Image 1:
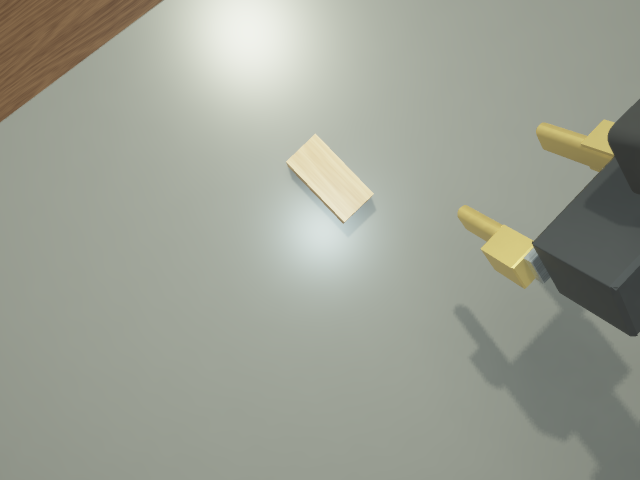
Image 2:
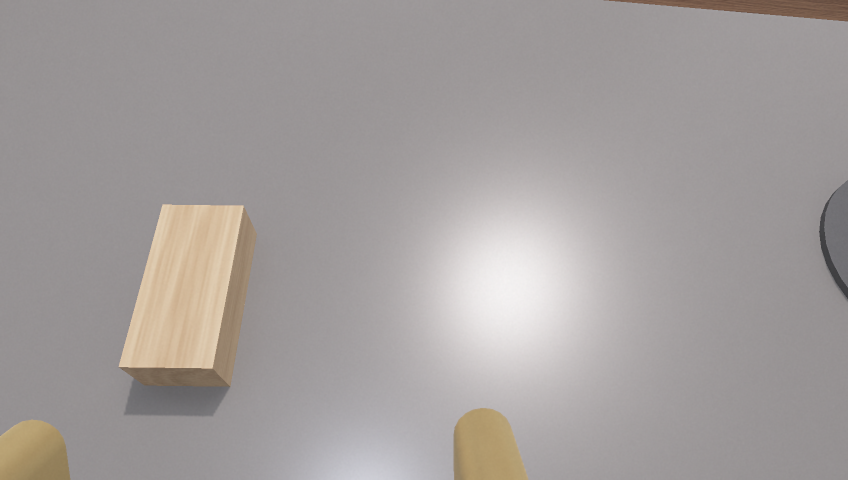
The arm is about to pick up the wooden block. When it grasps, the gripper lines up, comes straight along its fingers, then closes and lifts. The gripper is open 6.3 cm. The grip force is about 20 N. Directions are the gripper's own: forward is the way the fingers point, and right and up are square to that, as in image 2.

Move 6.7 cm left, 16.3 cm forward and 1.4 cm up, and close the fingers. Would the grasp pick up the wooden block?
Yes
